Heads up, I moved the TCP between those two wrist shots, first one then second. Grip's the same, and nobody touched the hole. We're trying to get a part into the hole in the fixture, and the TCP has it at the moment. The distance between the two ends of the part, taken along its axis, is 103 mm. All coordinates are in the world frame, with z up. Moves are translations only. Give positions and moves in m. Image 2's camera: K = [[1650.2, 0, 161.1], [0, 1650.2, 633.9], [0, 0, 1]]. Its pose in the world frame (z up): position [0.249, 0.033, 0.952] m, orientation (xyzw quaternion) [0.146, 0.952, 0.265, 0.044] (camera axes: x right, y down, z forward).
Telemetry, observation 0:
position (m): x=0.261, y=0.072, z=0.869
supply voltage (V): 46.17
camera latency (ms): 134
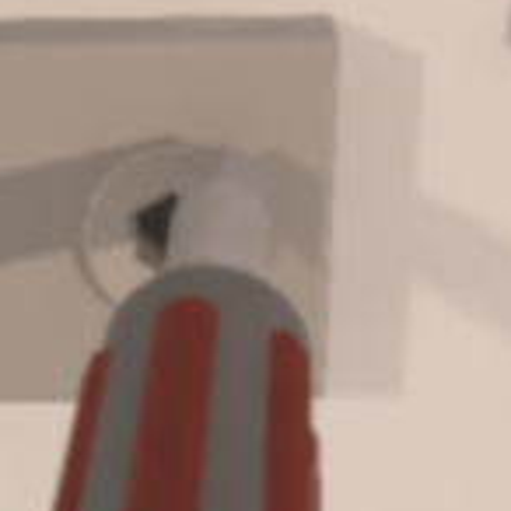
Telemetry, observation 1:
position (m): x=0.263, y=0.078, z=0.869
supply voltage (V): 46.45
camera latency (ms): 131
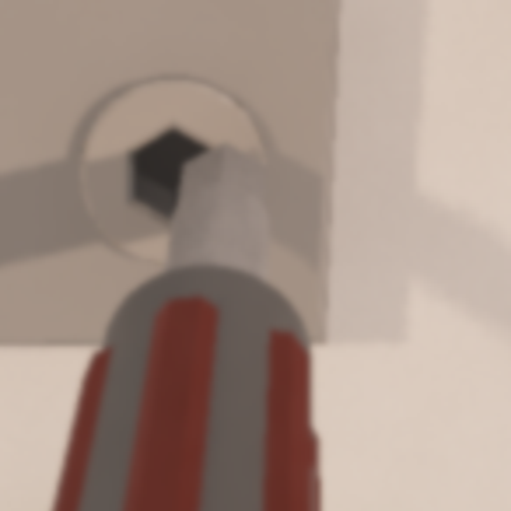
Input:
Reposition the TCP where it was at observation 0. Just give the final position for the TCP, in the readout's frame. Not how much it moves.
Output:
x=0.261, y=0.072, z=0.869
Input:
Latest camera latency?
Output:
131 ms
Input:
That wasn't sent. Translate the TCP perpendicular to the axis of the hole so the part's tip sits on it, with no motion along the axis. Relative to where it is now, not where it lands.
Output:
x=0.004, y=-0.001, z=0.000
